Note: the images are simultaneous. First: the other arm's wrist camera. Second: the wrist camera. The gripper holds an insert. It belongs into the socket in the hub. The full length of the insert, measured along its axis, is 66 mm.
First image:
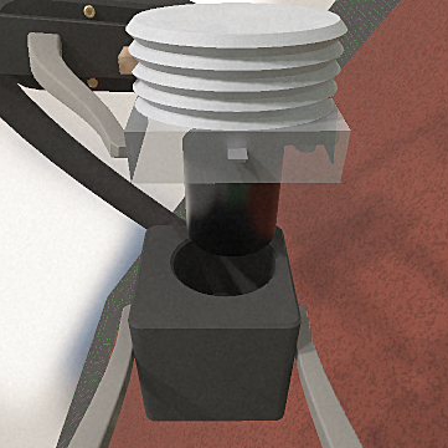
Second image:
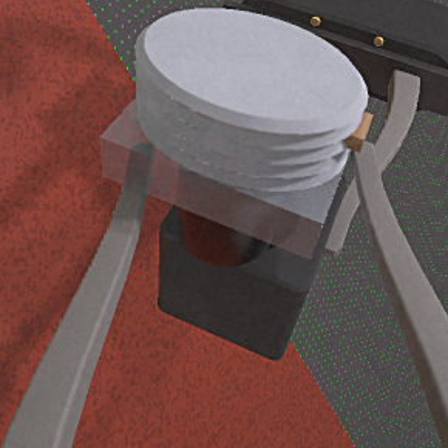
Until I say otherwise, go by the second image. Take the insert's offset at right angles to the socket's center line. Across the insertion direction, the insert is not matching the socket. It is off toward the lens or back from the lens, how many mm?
Toward the lens, 12.1 mm.

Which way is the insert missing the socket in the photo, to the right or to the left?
It's missing it to the left.

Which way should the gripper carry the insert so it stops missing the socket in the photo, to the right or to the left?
It should carry it to the right.
